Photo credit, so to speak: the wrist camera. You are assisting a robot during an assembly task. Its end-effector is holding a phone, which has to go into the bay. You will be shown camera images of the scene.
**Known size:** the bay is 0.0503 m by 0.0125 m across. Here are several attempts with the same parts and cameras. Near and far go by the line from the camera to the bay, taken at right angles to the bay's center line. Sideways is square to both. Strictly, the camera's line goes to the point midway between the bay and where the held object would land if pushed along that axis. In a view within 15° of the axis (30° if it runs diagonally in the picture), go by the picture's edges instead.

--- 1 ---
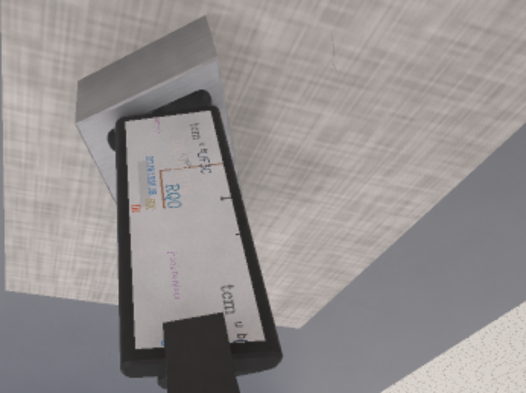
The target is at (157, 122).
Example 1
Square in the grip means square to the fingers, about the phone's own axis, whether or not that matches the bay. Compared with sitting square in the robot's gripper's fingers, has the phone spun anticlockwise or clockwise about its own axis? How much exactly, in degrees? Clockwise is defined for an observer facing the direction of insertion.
Clockwise, 10 degrees
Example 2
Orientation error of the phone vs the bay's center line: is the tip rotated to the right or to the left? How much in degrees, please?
0 degrees
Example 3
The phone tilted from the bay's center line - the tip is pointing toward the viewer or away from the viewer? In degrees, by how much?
0 degrees
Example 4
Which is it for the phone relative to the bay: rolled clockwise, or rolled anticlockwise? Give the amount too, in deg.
Clockwise, 17 degrees

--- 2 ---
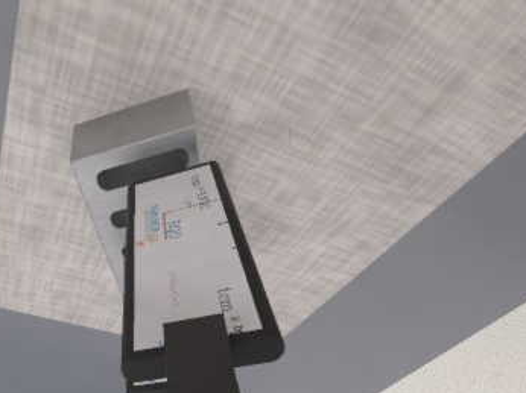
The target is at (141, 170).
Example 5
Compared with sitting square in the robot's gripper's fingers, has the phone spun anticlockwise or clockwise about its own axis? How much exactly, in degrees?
0 degrees
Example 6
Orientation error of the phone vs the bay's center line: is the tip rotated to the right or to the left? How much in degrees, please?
0 degrees
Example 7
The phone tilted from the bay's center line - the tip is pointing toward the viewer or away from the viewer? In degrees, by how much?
Away, 10 degrees
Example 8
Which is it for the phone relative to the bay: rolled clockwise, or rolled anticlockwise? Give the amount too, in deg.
0 degrees

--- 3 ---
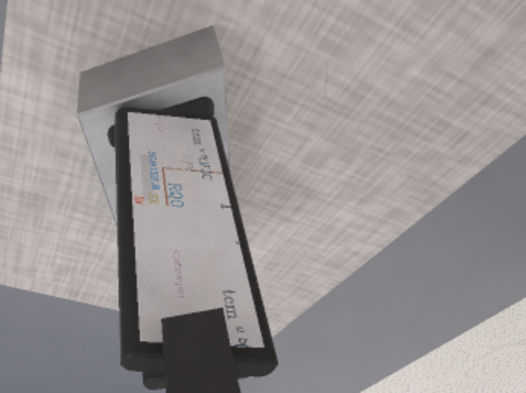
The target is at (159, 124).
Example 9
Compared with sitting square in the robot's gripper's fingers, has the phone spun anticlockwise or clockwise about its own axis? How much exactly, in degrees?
Clockwise, 23 degrees
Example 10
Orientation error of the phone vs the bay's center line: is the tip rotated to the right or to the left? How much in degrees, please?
0 degrees
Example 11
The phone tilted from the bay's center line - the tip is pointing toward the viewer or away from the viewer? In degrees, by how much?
Toward, 1 degree
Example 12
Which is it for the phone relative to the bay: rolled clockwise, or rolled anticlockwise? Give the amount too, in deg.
Clockwise, 23 degrees

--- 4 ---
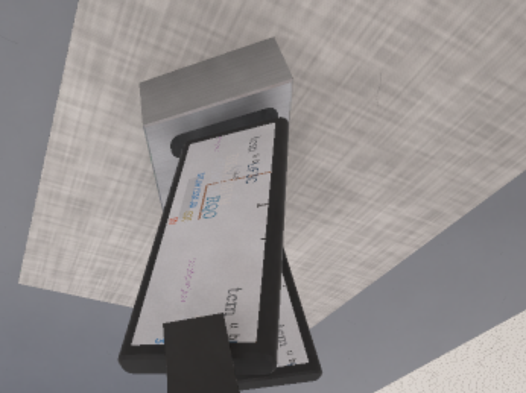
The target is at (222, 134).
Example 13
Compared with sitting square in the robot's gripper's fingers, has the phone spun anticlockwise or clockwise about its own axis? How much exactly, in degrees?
Anticlockwise, 7 degrees
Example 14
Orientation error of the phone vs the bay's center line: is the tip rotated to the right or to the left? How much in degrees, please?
Right, 12 degrees
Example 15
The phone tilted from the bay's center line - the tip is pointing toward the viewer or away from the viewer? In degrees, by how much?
Away, 9 degrees
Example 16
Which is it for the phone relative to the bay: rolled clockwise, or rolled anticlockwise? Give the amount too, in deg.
Anticlockwise, 6 degrees

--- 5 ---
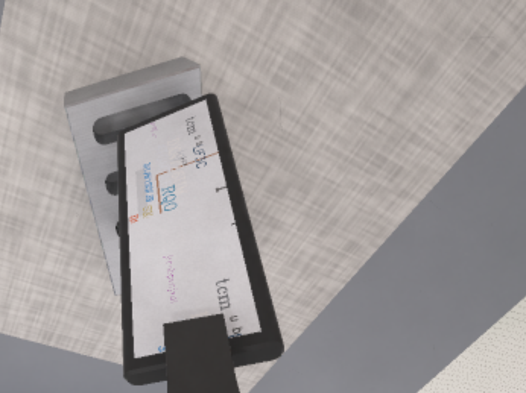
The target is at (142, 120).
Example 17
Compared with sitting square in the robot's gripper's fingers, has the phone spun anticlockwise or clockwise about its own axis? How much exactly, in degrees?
Anticlockwise, 6 degrees
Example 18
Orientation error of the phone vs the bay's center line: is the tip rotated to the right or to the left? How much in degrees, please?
Right, 4 degrees
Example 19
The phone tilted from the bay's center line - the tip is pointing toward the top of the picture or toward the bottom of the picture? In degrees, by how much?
Up, 18 degrees
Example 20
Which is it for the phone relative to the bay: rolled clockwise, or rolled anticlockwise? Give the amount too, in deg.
Anticlockwise, 10 degrees

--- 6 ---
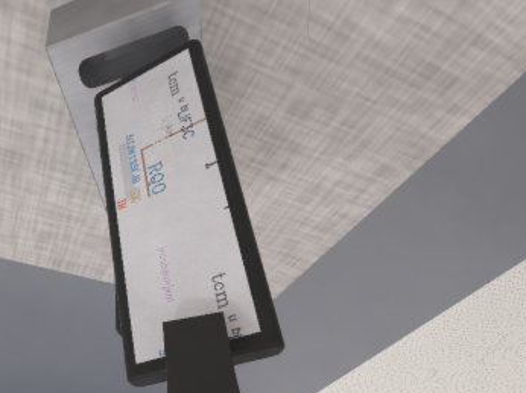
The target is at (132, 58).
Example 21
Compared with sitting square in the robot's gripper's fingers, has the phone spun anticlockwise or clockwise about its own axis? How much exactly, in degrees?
Anticlockwise, 10 degrees
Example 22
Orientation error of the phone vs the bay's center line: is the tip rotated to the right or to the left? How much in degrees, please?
Left, 4 degrees
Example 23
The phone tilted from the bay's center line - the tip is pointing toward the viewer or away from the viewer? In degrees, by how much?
Toward, 10 degrees
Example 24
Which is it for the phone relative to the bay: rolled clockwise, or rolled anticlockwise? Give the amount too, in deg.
Anticlockwise, 10 degrees

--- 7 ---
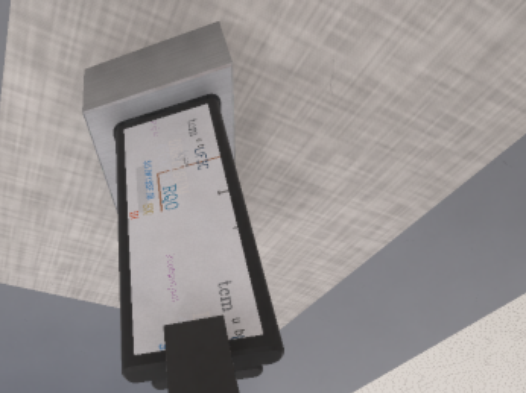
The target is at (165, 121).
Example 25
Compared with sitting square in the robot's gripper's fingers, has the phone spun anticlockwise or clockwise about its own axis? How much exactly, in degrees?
0 degrees
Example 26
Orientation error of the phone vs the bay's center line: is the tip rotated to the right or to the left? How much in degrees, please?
0 degrees
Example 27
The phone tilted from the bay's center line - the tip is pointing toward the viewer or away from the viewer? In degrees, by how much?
0 degrees
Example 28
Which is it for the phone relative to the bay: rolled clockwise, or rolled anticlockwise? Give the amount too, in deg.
0 degrees

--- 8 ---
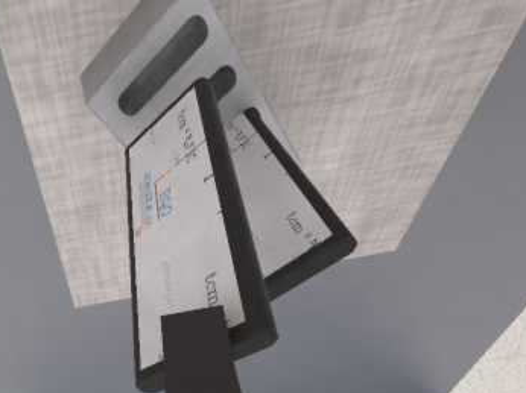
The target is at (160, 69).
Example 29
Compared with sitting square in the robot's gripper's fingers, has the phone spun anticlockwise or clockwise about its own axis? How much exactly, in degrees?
Anticlockwise, 29 degrees
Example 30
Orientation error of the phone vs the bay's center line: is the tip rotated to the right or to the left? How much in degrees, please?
Right, 9 degrees
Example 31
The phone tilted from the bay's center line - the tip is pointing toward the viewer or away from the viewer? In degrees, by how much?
Toward, 2 degrees
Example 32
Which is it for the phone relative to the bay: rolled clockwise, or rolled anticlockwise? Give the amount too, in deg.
Anticlockwise, 3 degrees
